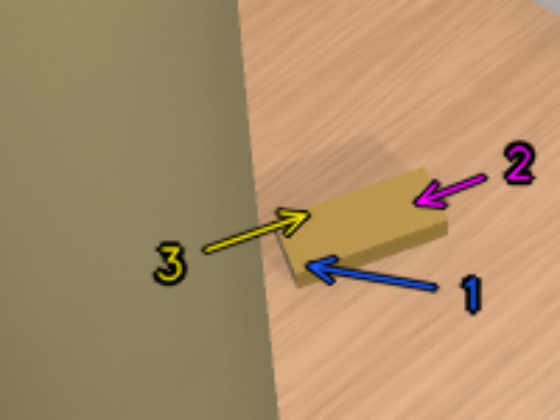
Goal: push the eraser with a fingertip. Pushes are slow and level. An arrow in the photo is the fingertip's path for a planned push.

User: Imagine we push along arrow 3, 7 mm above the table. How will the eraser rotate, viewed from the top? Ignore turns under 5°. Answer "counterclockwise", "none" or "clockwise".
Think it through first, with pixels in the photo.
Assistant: The push goes from (206, 250) to (304, 215).
In the photo, it goes mostly right.
The center of mass is at (360, 227).
The push's line passes above the center of mass.
Pushing right, above the center of mass, turns it clockwise.
Answer: clockwise
